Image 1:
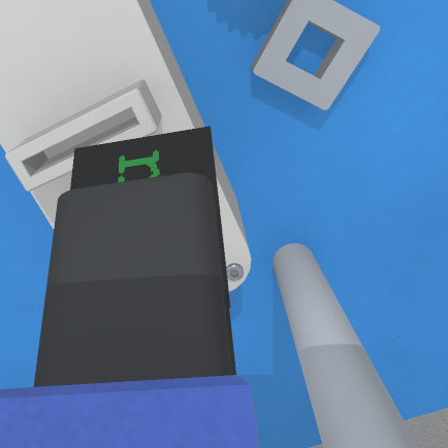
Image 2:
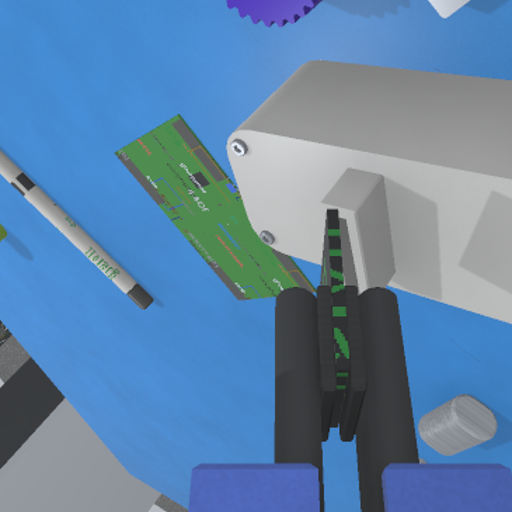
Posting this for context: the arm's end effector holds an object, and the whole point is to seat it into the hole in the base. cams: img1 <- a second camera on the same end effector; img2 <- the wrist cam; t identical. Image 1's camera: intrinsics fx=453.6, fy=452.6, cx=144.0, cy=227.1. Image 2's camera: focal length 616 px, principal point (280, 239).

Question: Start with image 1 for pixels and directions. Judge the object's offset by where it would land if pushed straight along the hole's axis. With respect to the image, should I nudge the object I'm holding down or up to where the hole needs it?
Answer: down
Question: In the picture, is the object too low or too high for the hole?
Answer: It's too high in the picture.
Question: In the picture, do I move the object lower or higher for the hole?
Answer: Move it lower in the picture.
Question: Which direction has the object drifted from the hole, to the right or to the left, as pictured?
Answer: It has drifted to the right.
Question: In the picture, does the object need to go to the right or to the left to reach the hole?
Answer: It needs to go to the left.
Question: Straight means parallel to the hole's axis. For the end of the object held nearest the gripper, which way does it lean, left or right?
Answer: right
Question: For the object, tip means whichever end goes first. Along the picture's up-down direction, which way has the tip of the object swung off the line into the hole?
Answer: Upward
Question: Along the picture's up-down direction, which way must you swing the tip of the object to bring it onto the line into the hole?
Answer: Downward
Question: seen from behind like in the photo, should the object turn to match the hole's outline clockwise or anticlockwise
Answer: anticlockwise
